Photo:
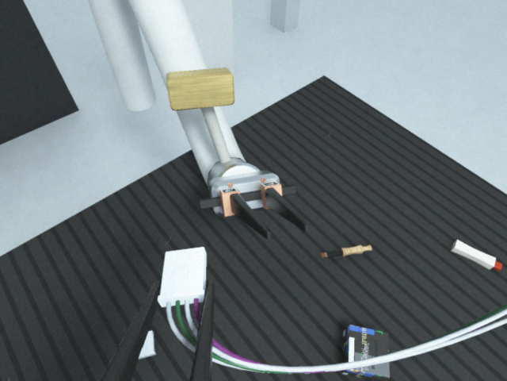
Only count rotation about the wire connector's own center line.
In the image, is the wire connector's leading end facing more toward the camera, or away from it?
Away

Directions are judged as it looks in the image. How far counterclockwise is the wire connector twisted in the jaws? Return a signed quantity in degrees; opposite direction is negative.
6.9
